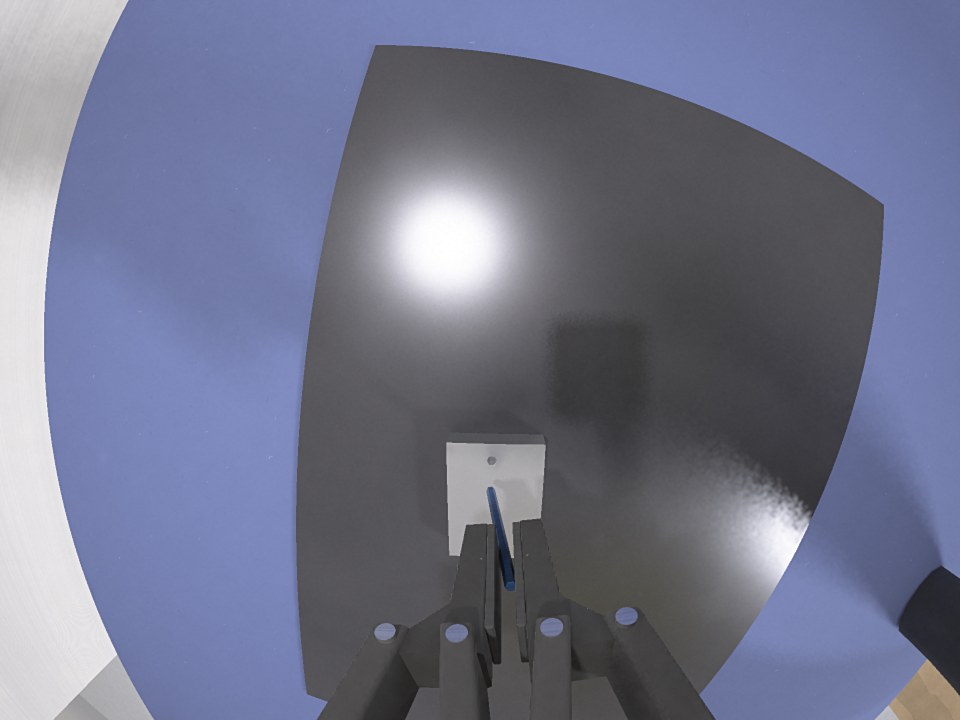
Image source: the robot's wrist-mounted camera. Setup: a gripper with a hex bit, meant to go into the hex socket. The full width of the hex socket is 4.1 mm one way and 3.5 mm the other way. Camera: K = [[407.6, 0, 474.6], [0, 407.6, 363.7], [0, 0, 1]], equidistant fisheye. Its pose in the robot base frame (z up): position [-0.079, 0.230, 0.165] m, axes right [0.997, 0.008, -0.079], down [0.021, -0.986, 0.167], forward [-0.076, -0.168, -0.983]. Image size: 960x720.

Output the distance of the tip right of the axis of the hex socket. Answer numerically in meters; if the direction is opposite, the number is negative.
+0.0007
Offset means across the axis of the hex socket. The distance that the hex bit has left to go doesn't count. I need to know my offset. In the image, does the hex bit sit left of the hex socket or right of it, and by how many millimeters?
Right of it, 0.7 mm
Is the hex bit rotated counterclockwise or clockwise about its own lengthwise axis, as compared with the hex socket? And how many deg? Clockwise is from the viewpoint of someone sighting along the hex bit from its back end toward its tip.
Unclear from this view: somewhere between 10° clockwise and 22° counterclockwise. A closer look or another angle would help.
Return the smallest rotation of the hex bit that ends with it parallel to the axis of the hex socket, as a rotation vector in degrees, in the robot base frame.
[4, -7, 0]
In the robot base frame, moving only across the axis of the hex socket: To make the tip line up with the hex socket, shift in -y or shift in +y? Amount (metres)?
+y, 0.0068 m
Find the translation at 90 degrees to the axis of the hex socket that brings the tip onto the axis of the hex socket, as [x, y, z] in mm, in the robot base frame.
[-0.2, 6.8, 0.0]
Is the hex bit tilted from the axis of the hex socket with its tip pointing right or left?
left
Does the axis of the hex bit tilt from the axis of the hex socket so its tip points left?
yes
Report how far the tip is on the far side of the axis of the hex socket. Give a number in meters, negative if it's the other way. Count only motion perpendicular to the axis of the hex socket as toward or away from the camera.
+0.0067
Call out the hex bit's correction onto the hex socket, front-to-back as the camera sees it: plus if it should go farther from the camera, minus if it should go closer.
-6.7 mm
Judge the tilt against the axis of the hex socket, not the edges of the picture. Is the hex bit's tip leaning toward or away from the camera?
It's leaning away from the camera.
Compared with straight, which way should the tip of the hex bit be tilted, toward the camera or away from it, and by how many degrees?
Toward the camera, 4°
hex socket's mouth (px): (491, 460)
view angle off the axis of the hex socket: 23°
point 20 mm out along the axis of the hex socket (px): (489, 482)
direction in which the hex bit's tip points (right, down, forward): [-0.05, -0.10, 0.99]
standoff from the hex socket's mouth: 0.0127 m
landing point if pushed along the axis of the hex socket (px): (491, 476)
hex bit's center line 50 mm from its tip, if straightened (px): (482, 571)
